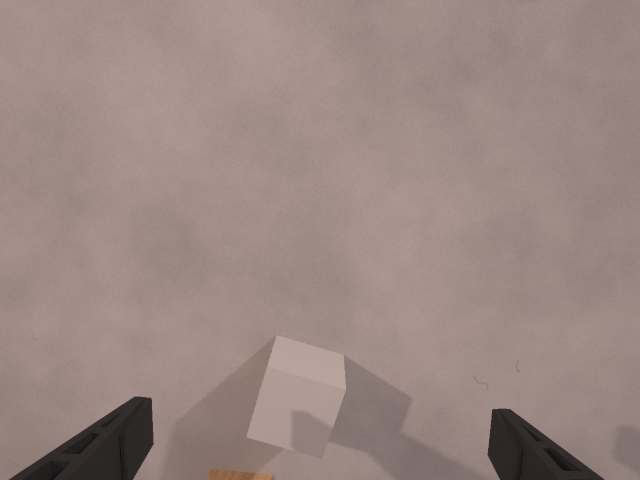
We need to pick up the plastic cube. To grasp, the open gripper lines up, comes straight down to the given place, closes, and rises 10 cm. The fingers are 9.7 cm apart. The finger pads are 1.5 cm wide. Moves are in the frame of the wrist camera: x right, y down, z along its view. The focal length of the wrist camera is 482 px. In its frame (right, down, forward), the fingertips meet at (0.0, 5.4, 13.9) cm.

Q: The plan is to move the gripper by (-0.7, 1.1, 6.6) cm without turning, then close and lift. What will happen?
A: It's held firmly, and lifts cleanly.

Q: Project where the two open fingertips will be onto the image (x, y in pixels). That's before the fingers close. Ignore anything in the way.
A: (191, 388) and (419, 395)

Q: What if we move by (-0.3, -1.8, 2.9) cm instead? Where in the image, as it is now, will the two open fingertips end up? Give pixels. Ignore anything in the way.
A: (173, 339) and (451, 348)

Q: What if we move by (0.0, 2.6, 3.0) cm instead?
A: (182, 464) and (459, 474)

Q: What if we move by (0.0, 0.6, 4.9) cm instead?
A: (196, 390) and (445, 398)
